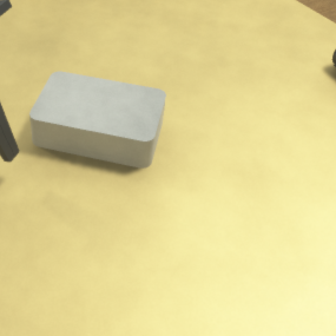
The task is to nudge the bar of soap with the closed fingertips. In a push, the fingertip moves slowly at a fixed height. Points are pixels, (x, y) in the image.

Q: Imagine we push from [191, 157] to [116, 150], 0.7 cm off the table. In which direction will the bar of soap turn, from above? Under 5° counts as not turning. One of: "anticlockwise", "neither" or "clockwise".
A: clockwise
